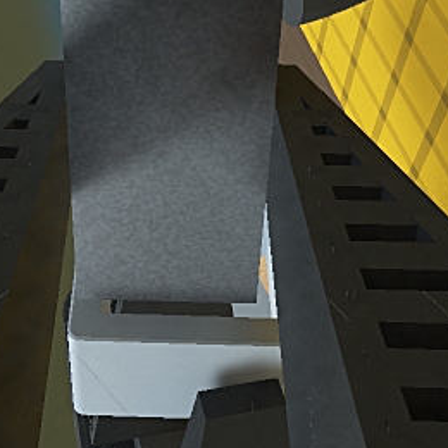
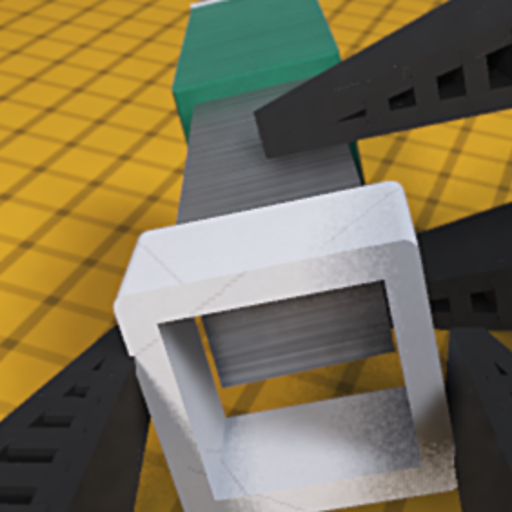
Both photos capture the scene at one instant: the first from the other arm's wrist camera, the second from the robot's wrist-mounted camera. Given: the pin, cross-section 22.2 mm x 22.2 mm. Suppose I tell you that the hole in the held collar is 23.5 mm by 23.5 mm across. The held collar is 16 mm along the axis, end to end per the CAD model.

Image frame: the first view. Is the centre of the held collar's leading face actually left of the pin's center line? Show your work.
Leading end at (193, 242), pin at (167, 236)
Gap along the axis ≈ 1.1 mm
Pushed straight on, it lands at (193, 236)
Its miss has a component of 26.1 px right
Scale that way ≈ 7.44 px/mm
Offset = 26.1 / 7.44 = 3.5 mm
=> No

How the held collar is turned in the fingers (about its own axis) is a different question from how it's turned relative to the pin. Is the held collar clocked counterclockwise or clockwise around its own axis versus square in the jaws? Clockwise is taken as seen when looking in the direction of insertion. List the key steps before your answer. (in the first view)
Across its leading end, its midline runs from (78, 239) to (309, 245)
Square in the fingers, that would run from (78, 259) to (303, 225)
So it's rolled about 13° counterclockwise
=> Counterclockwise

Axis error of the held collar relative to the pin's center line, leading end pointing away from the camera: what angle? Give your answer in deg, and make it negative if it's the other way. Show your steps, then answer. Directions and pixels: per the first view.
Leading end at (193, 242)
10 mm back along its center line: (191, 290)
If it were straight, that would be at (191, 294)
The difference has a component of 3.4 px away from the camera
At about 5.52 px/mm, that's 3.4 / 5.52 = 0.6 mm
Its tail end leans asin(0.6 / 10) = 3° that way, so its leading end points toward the camera
=> -3

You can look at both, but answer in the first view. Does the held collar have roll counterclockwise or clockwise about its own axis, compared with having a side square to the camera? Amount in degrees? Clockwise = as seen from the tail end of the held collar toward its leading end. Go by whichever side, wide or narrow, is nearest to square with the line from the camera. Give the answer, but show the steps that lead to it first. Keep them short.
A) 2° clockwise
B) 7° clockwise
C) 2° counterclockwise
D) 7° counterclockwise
Across its leading end, its midline runs from (78, 239) to (309, 245)
Square to the camera, that would run from (78, 236) to (309, 249)
So it's rolled about 2° clockwise
=> A

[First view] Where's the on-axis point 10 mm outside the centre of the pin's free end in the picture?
(166, 288)

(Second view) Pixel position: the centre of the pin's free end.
(288, 293)

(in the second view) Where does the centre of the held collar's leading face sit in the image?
(295, 322)

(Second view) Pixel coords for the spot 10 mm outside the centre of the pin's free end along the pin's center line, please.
(293, 333)

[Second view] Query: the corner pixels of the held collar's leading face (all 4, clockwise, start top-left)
(134, 233), (401, 177), (443, 405), (204, 446)

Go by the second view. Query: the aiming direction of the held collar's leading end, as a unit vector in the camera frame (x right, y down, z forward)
[0.04, -0.45, 0.89]

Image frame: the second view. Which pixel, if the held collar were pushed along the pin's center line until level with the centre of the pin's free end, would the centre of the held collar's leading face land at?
(294, 318)

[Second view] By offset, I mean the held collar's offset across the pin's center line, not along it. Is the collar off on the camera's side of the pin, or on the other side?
the other side

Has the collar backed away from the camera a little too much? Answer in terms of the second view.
Yes
